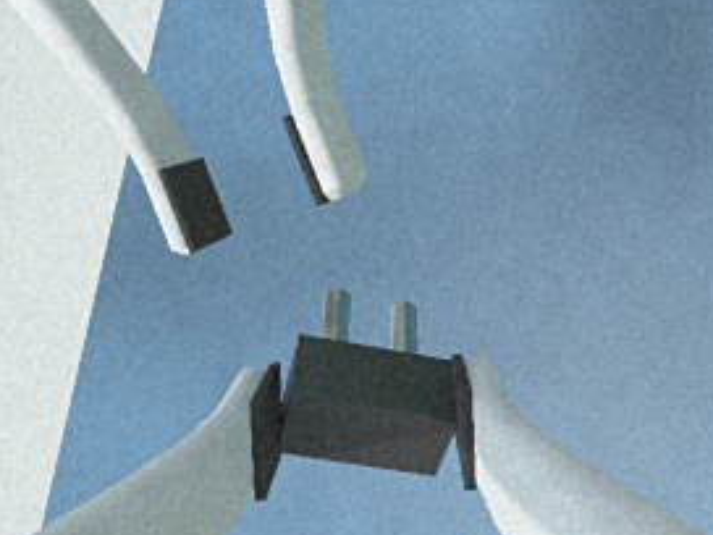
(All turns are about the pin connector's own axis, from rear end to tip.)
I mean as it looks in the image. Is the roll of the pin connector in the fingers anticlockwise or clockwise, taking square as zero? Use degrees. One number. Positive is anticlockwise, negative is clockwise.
-16
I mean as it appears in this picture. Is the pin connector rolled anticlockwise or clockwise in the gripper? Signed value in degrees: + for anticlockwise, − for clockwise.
-16
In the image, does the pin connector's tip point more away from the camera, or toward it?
Away
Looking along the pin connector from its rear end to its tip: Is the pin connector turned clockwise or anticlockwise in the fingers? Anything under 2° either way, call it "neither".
Clockwise
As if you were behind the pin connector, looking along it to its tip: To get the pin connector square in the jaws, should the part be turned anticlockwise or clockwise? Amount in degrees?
Anticlockwise, 16°
